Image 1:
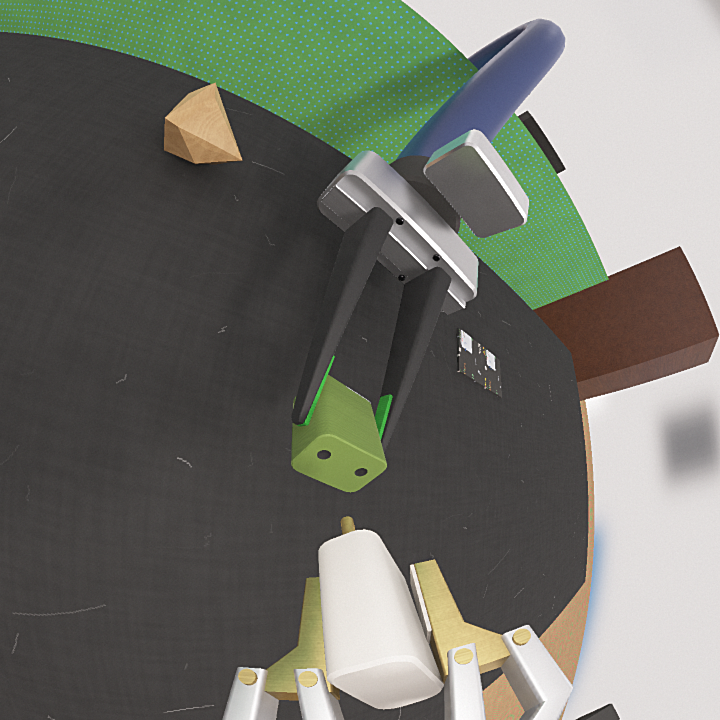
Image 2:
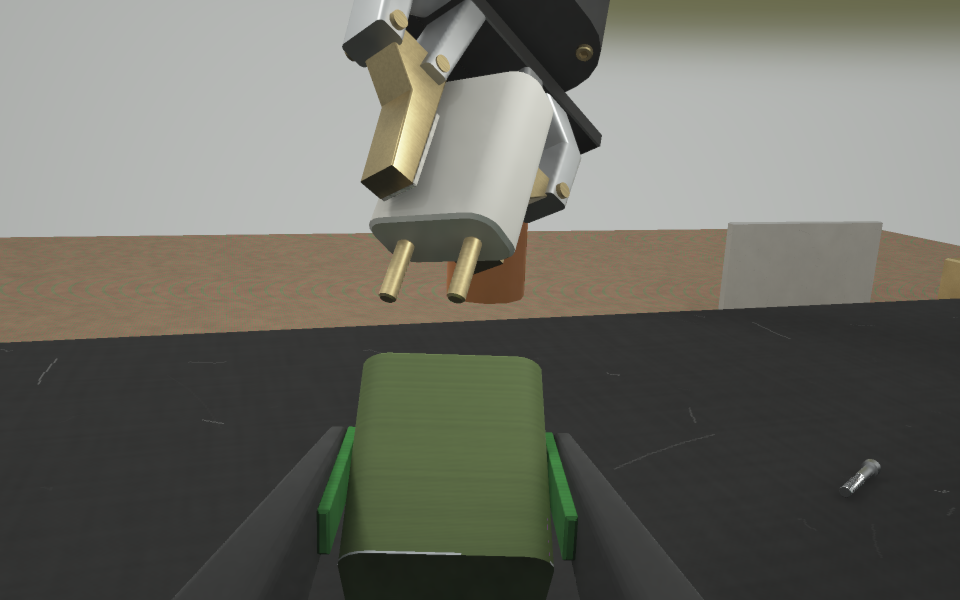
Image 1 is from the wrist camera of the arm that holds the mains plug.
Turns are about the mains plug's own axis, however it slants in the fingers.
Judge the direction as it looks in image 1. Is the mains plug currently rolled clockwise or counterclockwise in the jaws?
Counterclockwise

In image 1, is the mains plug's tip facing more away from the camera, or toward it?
Away

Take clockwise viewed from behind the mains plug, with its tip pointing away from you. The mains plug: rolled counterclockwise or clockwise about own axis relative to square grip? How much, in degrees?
Counterclockwise, 16 degrees

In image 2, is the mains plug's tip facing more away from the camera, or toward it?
Toward
